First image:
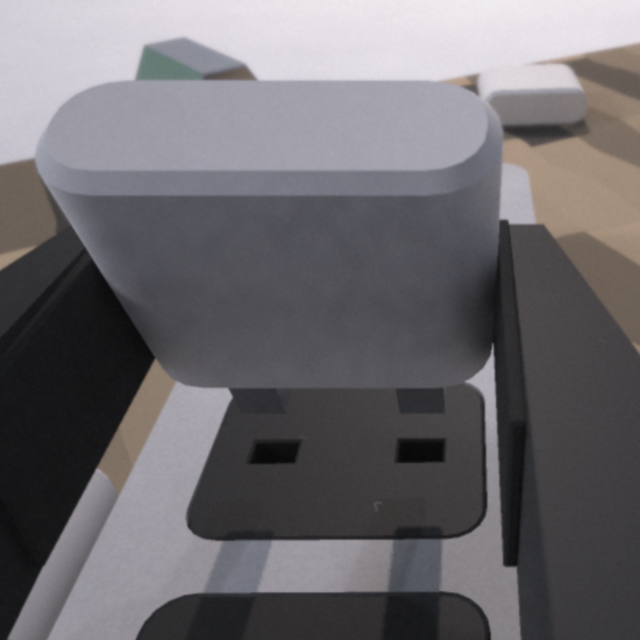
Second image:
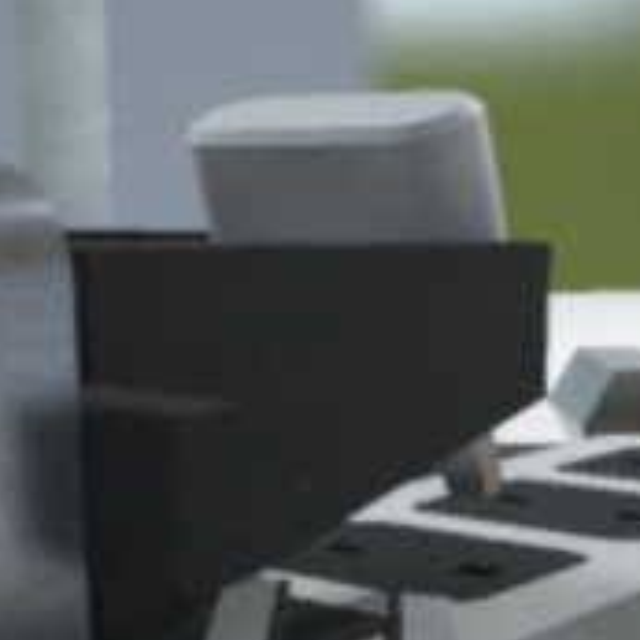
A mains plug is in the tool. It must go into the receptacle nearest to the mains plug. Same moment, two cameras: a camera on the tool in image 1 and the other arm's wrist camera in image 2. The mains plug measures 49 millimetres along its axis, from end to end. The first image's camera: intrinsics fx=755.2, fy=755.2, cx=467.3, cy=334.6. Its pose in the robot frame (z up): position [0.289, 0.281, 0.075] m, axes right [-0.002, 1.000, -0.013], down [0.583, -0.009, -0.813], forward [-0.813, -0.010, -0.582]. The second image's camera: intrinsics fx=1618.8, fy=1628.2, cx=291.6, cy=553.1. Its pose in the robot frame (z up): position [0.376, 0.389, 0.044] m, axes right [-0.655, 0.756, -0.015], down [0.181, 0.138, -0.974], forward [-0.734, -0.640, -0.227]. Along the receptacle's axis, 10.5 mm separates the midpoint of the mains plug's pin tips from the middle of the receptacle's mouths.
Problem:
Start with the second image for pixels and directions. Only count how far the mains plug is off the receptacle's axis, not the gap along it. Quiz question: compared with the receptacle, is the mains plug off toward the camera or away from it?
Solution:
Toward it
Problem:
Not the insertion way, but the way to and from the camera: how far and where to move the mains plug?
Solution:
2 mm farther from the camera
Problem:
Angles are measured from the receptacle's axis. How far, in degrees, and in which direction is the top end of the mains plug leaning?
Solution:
11° to the left
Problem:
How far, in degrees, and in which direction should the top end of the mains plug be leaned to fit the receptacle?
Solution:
11° to the right
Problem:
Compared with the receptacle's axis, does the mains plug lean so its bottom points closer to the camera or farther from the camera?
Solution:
farther
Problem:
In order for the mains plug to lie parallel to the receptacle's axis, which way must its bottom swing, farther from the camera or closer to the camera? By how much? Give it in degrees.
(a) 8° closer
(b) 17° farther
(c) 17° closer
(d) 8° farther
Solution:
c
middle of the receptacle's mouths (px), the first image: (347, 450)
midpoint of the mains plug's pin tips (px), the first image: (344, 402)
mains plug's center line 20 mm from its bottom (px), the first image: (322, 320)
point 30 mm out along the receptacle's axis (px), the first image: (322, 280)
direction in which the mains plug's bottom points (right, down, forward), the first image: [0.00, 0.56, 0.83]
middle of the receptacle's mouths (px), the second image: (406, 557)
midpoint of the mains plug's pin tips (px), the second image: (406, 481)
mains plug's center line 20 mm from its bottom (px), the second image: (375, 341)
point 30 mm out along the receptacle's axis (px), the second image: (406, 330)
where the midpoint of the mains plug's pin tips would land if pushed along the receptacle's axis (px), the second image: (406, 559)
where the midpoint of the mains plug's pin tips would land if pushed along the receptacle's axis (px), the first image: (352, 456)
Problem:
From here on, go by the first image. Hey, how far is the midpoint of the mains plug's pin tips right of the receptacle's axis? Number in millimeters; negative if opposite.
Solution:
1
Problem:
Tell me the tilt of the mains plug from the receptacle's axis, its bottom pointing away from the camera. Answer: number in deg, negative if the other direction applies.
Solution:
20
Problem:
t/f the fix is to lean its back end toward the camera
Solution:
false
